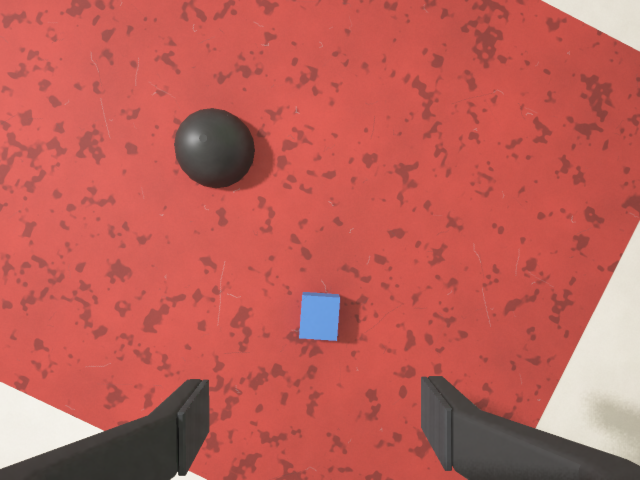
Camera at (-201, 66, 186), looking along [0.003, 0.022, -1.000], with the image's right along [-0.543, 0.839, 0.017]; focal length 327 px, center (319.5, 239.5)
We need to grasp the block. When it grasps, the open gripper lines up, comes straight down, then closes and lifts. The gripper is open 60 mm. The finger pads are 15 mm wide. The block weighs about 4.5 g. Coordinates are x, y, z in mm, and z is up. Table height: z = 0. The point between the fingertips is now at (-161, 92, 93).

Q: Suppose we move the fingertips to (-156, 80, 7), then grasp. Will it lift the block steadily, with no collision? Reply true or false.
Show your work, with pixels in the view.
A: Open fingertips: (237, 320) and (346, 319)
Their height above the table: 7 mm
Way in: clear.
The fingers overlap it by 3 mm from their tips.
Width at the pads: 20 mm
Once gripped, the pads press on it head-on.
Weight: about 4.5 g
Center of mass: (319, 315), 2 mm horizontally from the middle of where it's gripped
The pads can hold that.
Answer: true
